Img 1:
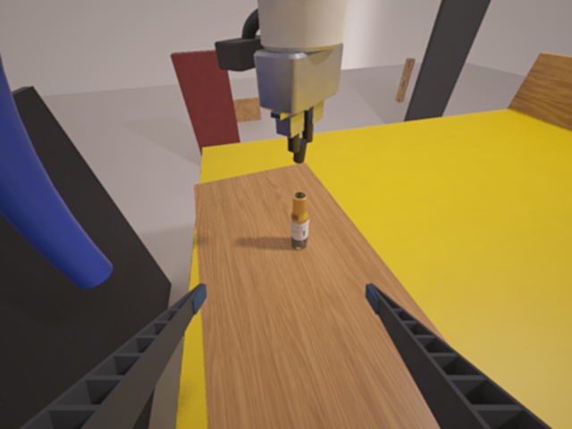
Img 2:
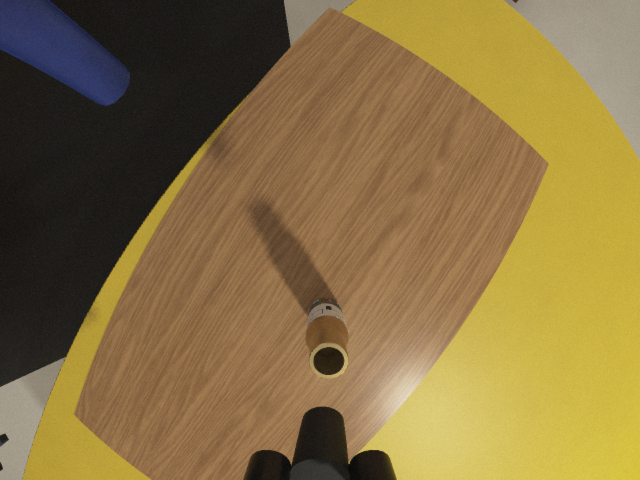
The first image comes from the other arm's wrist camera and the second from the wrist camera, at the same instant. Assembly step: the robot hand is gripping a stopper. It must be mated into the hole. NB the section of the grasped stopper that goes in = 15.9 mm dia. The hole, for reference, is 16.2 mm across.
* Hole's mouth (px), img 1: (299, 195)
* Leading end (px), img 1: (298, 160)
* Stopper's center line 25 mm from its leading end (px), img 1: (300, 142)
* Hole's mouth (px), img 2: (328, 361)
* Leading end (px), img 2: (323, 422)
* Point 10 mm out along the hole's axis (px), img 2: (329, 369)
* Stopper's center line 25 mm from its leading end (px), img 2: (319, 474)
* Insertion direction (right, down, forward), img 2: [0.00, 0.00, 1.00]
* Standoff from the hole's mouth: 58 mm
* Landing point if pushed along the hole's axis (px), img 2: (322, 361)
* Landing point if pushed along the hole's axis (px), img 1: (298, 196)
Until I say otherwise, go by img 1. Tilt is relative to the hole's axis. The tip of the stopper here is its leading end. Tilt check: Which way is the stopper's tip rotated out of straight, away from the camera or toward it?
The tip is rotated 6° away from the camera.
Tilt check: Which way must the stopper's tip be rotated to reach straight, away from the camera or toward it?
The tip must be rotated 6° toward the camera.
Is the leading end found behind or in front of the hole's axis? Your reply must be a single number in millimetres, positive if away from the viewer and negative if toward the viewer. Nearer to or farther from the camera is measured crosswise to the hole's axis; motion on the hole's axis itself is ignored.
-3
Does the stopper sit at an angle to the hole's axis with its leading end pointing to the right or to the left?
Left
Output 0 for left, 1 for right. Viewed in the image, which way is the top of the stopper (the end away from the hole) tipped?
1
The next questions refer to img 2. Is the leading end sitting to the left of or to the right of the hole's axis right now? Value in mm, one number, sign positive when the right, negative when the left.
-4
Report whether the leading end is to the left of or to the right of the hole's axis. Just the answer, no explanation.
Left
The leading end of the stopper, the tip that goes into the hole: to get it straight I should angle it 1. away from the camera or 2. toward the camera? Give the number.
1
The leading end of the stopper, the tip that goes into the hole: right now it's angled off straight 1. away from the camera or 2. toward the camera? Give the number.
2
